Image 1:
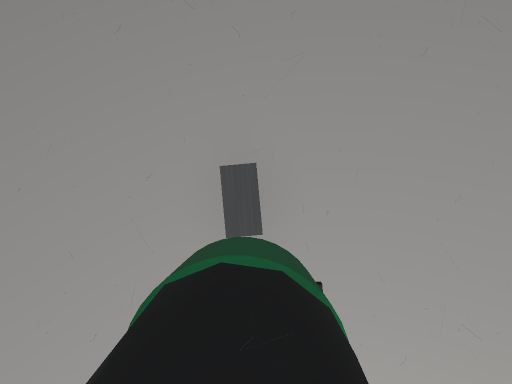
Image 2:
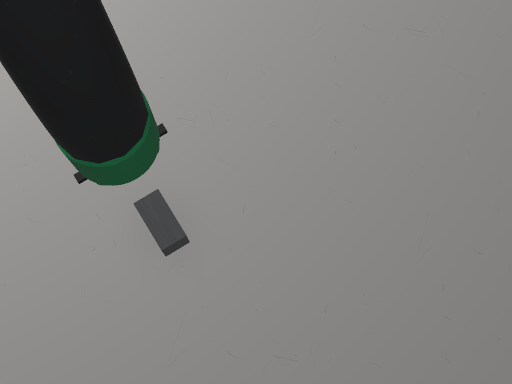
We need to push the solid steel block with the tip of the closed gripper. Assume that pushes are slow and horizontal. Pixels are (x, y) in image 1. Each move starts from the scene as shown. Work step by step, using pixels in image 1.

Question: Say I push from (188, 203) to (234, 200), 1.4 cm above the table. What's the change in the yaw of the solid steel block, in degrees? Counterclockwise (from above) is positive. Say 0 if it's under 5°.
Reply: Center of mass: (242, 200)
The line of the push goes through the center of mass.
That leaves almost no lever to turn it.
Answer: 0

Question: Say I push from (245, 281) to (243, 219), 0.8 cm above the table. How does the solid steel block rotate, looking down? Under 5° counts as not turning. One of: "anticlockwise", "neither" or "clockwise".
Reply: Center of mass: (242, 200)
The line of the push goes through the center of mass.
That leaves almost no lever to turn it.
Answer: neither

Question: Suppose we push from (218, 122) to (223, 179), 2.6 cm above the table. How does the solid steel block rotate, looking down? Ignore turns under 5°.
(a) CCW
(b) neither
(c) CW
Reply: Center of mass: (242, 200)
Looking along the push, its line passes 1.1 cm right of the center of mass.
Pushing on the right turns it counterclockwise.
Answer: a
